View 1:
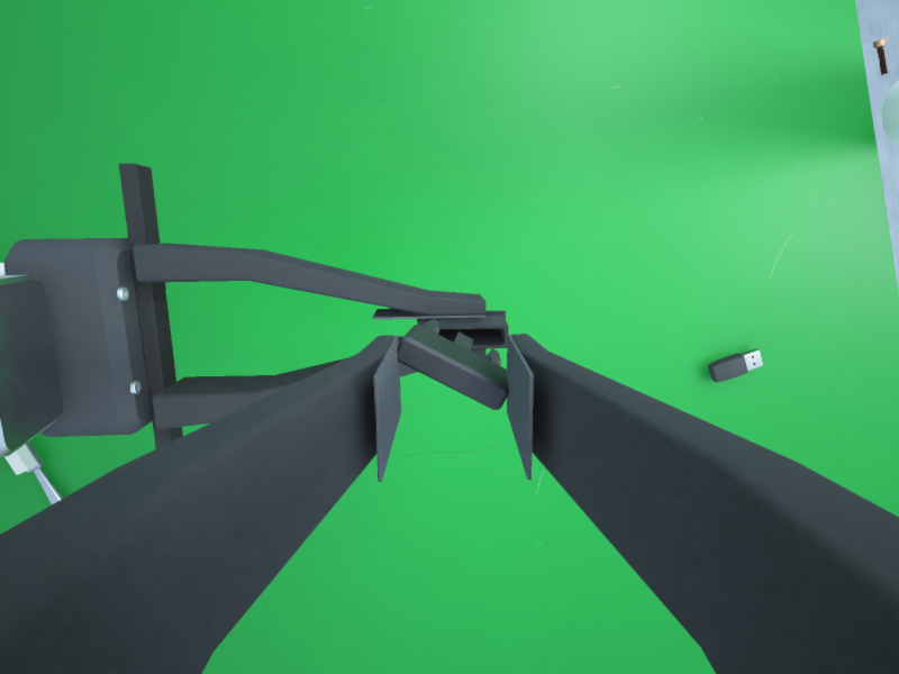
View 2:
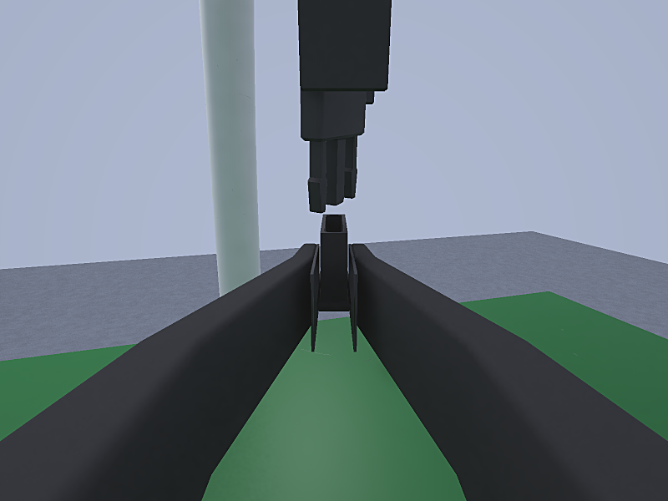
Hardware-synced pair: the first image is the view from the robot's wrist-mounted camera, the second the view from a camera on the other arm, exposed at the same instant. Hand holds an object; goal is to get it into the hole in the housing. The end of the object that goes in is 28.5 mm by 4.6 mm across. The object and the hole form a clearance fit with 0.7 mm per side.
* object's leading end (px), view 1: (463, 340)
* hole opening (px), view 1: (462, 337)
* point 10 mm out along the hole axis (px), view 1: (463, 343)
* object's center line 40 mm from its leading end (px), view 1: (451, 374)
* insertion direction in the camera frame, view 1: [0.00, -0.20, 0.98]
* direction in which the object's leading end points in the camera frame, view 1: [0.10, -0.22, 0.97]
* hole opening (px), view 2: (333, 222)
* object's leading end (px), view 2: (334, 203)
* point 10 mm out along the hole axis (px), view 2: (333, 193)
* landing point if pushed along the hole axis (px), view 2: (334, 222)
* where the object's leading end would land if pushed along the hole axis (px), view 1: (462, 337)

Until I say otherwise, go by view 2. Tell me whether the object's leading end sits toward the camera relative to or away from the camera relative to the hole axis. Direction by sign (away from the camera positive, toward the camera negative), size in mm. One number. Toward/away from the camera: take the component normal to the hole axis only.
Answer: 0.0

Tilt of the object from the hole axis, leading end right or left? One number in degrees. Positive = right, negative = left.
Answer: -1

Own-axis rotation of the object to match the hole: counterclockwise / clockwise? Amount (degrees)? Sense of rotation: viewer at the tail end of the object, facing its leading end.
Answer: counterclockwise, 27°

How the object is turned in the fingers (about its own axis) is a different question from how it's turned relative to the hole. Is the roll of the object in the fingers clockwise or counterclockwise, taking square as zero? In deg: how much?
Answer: clockwise, 27°

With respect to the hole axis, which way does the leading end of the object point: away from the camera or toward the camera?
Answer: away

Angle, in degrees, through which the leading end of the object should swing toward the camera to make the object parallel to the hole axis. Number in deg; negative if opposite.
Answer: 6
